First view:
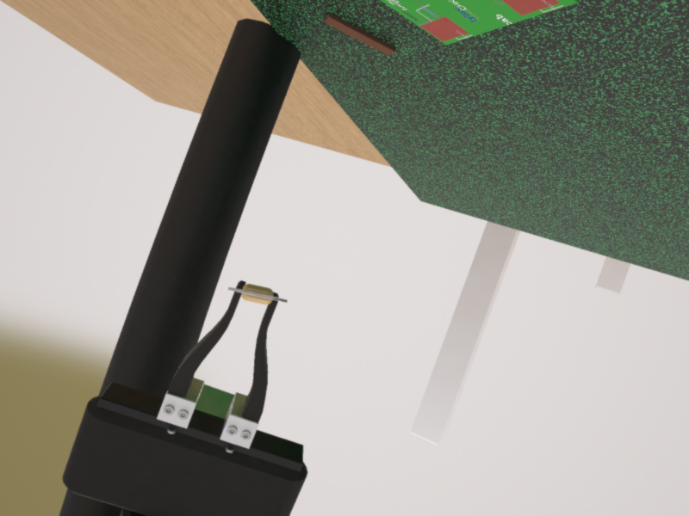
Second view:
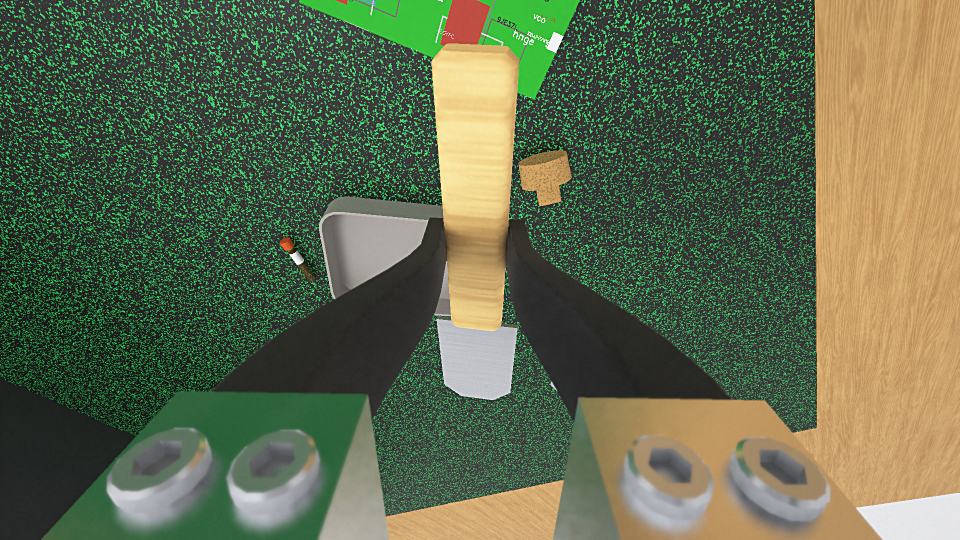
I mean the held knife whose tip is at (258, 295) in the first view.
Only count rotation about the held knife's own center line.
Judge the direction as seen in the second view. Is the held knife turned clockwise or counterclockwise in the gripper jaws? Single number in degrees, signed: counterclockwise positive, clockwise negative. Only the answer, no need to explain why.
-7.7

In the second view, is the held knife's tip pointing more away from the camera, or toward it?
away

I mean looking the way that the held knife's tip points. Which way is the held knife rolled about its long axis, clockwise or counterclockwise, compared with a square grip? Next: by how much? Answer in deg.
clockwise, 7.7 degrees

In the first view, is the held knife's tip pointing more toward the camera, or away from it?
toward
